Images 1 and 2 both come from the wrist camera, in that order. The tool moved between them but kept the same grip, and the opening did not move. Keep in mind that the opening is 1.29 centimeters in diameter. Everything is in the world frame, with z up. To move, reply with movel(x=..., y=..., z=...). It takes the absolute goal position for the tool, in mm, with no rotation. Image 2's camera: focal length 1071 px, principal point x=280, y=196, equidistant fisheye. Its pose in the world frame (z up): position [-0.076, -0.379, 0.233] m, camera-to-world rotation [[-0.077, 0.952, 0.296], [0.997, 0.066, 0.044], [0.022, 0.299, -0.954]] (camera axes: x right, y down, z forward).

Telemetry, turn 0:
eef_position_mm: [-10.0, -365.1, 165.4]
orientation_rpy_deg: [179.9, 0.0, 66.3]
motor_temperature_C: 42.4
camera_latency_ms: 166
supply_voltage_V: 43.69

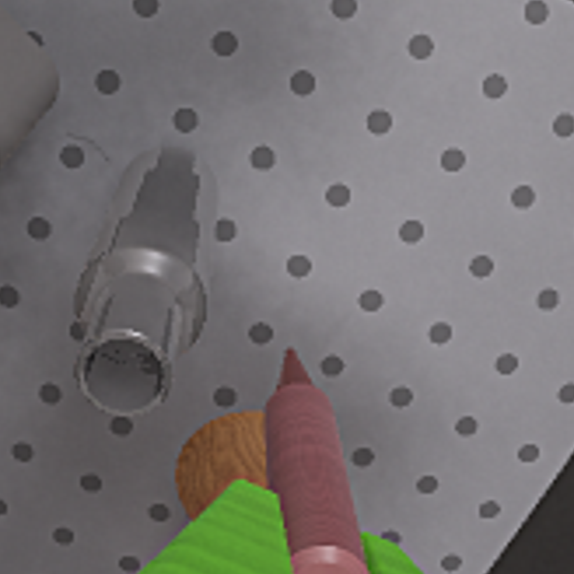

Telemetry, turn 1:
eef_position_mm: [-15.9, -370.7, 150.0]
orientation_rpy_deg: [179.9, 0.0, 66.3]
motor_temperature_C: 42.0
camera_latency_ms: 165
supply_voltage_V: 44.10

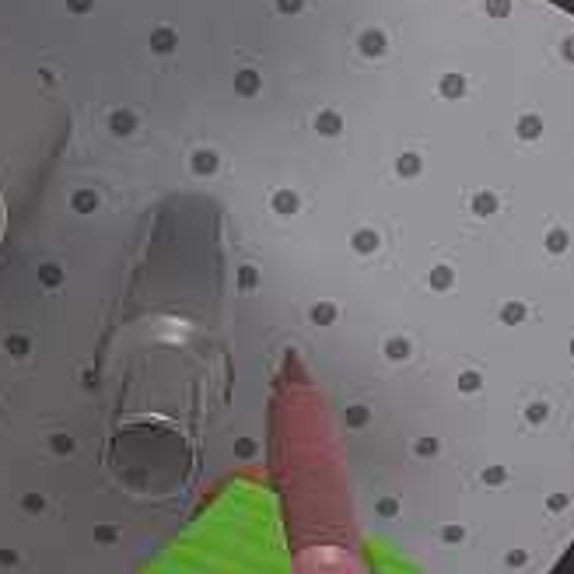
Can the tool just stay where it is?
movel(x=-15.9, y=-370.7, z=150.0)

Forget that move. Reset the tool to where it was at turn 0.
movel(x=-10.0, y=-365.1, z=165.4)

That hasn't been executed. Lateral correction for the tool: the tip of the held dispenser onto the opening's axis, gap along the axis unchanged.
movel(x=5.2, y=-389.9, z=150.0)

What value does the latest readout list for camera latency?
165 ms
